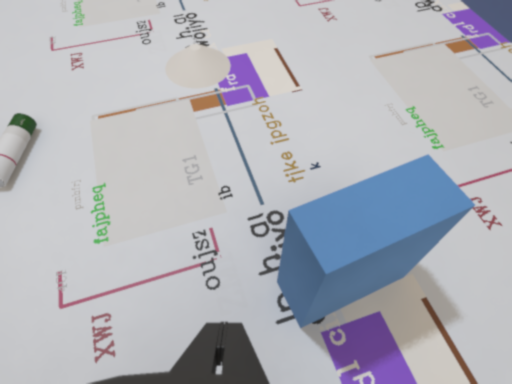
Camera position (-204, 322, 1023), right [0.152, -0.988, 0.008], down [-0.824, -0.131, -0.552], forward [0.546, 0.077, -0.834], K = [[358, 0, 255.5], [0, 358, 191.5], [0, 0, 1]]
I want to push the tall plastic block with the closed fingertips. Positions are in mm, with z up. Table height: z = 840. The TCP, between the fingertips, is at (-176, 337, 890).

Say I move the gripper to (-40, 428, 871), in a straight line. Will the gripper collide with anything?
No.

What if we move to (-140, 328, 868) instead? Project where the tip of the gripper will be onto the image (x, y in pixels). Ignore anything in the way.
(261, 261)

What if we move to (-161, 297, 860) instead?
(325, 323)
